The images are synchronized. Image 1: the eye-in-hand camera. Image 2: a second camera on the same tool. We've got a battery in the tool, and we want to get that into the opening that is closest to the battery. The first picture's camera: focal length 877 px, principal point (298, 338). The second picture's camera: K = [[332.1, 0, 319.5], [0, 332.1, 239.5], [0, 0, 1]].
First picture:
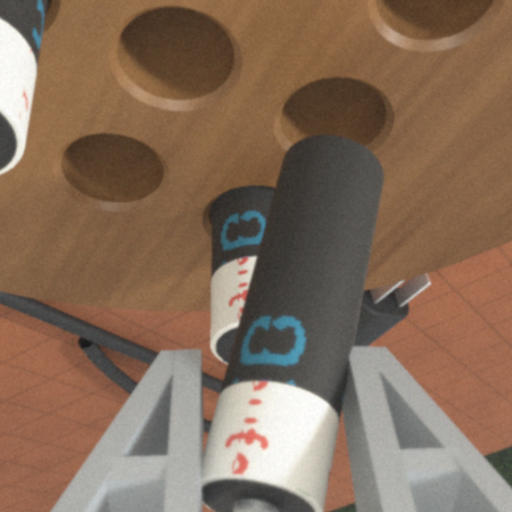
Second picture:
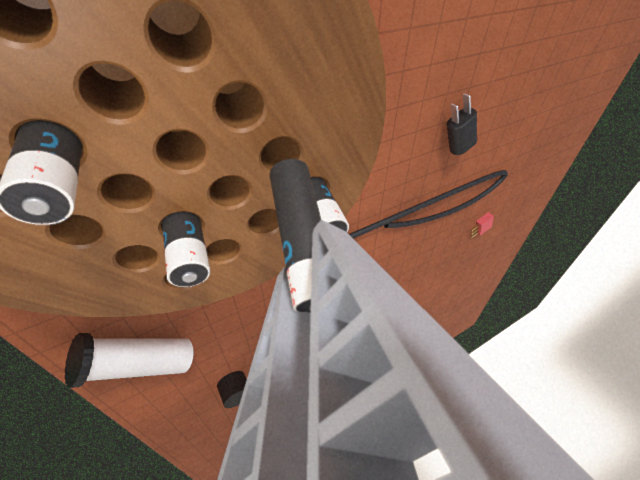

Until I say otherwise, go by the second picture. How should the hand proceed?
Swing the battery's rear end 11 degrees right and 8 degrees towards the camera, pivoting on its tip. Move the battery 0.9 mm towards the camera. Then push it straight in.
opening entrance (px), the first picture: (333, 123)
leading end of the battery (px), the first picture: (333, 171)
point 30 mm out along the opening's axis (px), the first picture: (349, 297)
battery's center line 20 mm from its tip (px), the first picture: (307, 286)
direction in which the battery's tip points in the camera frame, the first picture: [0.19, -0.83, 0.53]
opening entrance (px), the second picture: (281, 156)
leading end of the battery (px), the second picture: (289, 172)
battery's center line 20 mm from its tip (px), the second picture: (299, 218)
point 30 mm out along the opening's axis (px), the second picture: (308, 211)
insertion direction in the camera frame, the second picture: [-0.35, -0.73, 0.59]
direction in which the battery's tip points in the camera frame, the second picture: [-0.21, -0.86, 0.46]
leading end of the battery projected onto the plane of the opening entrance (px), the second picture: (282, 158)
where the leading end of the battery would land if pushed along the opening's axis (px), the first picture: (329, 127)
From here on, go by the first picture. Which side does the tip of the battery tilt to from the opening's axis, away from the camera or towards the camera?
away
